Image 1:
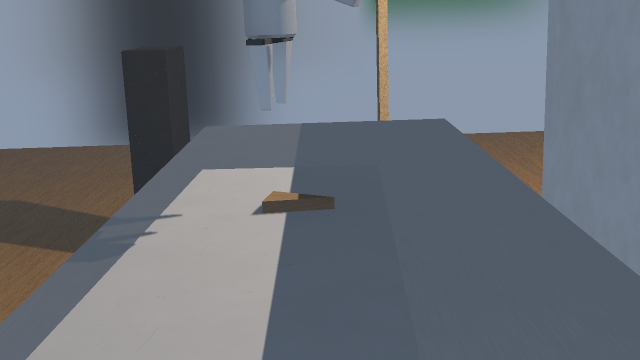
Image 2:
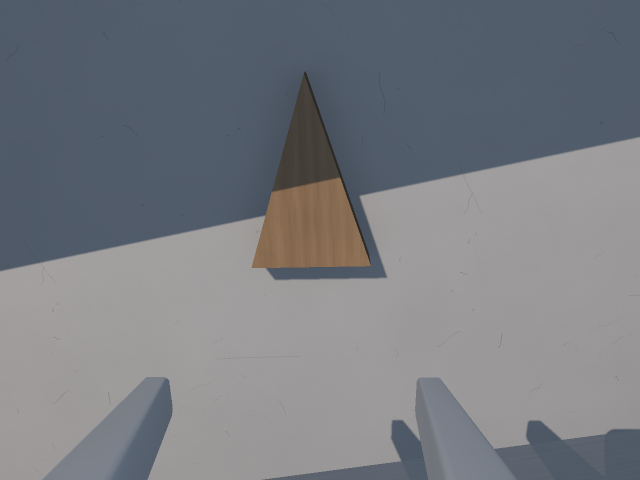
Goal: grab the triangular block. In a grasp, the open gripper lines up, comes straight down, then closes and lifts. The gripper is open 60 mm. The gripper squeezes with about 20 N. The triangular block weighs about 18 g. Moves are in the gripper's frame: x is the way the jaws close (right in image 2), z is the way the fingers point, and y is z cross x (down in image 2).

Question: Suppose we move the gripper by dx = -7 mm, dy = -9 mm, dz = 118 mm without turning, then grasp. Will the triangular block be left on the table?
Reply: No

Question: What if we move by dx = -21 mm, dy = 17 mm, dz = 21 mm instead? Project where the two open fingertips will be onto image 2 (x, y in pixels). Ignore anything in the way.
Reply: (126, 398) and (331, 398)

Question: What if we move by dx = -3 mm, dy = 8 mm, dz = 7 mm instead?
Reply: (169, 403) and (398, 404)

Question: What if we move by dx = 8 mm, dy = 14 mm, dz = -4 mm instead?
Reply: (203, 452) and (447, 453)

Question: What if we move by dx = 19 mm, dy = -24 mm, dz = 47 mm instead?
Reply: (265, 235) and (460, 234)

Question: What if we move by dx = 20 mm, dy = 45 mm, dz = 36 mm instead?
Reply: (275, 441) and (455, 442)

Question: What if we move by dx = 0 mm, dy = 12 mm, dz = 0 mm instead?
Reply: (176, 433) and (413, 434)
